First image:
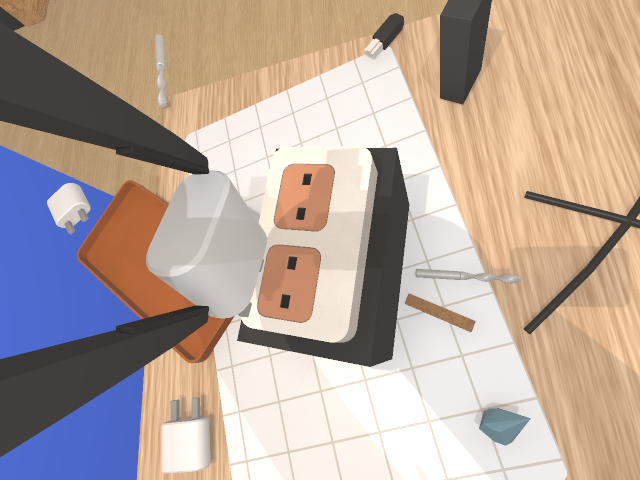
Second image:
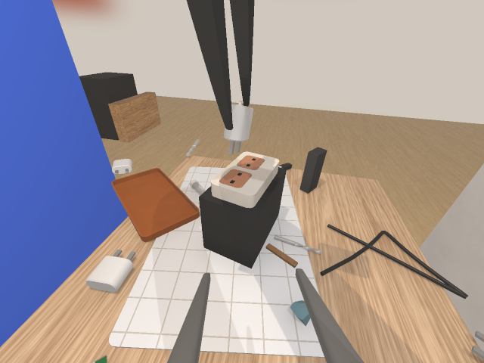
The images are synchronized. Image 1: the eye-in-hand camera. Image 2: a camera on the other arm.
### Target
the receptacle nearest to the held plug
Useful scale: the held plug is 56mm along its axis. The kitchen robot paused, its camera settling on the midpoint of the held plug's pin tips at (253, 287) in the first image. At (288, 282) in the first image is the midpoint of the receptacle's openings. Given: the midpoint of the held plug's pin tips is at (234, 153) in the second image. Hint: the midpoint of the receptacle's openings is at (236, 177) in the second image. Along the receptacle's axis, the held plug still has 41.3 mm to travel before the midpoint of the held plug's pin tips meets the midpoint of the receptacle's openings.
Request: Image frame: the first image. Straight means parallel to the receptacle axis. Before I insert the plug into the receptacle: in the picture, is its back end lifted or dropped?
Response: Lifted

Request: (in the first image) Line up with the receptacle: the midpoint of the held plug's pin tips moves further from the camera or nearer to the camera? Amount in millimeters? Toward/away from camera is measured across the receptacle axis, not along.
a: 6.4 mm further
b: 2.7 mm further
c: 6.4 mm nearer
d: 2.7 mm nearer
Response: b

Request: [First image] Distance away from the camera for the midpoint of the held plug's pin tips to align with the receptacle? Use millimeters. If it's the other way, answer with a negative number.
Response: 2.7

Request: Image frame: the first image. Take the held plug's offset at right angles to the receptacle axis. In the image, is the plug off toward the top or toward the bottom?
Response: Bottom

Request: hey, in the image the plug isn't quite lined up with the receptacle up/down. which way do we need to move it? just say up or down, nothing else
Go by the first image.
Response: up

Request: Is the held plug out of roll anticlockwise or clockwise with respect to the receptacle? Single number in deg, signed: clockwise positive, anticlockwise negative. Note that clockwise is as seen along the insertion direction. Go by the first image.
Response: -5

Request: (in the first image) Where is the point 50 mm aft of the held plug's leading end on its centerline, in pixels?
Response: (196, 226)

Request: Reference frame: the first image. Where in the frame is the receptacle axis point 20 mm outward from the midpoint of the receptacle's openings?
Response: (273, 276)

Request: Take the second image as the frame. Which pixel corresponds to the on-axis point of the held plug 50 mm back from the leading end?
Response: (240, 111)

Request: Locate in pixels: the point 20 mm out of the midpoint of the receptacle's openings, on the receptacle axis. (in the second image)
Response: (236, 165)

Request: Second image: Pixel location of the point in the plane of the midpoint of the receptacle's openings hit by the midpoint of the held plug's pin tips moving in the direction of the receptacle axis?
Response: (233, 181)

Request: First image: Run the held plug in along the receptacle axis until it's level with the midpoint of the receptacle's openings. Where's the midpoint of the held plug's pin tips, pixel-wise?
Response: (287, 297)

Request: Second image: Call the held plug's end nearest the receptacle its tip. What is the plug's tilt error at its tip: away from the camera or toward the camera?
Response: The tip is off by 15° toward the camera.

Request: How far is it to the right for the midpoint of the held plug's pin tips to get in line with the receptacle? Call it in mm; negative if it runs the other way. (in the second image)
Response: 3.0

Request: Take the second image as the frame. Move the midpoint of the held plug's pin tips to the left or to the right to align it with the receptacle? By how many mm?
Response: Right, 3.0 mm
